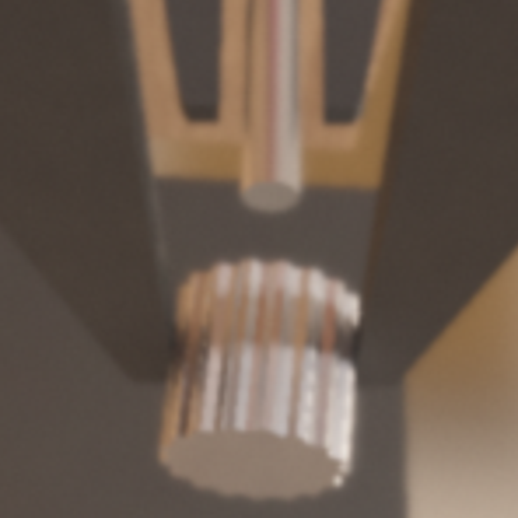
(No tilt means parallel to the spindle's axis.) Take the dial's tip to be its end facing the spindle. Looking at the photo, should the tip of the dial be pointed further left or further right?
It should be pointed further left.
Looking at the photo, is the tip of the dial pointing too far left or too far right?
It's pointing too far right.
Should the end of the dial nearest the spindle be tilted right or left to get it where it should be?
left
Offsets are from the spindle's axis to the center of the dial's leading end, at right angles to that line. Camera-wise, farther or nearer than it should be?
Farther
